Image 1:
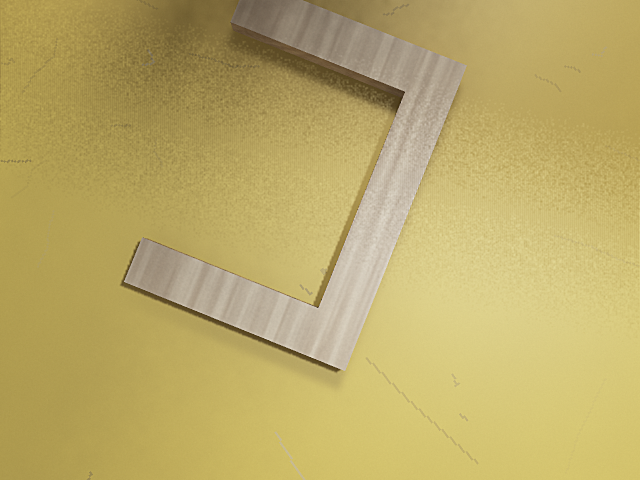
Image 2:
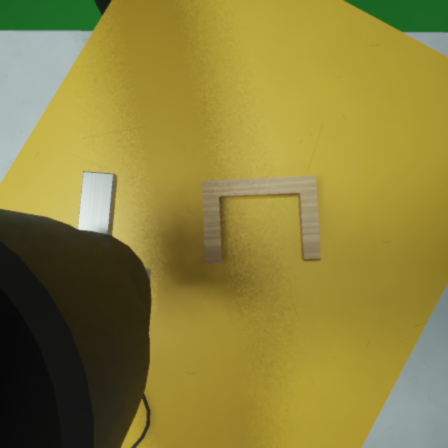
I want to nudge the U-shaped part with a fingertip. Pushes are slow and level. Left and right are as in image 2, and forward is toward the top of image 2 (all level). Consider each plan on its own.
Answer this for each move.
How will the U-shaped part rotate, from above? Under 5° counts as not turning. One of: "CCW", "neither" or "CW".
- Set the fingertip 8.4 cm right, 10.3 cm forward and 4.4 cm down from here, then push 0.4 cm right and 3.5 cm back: neither
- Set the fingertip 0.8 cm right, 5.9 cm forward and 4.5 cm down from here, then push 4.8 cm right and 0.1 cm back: neither
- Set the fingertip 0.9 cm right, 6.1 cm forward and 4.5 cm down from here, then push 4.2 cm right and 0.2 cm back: neither
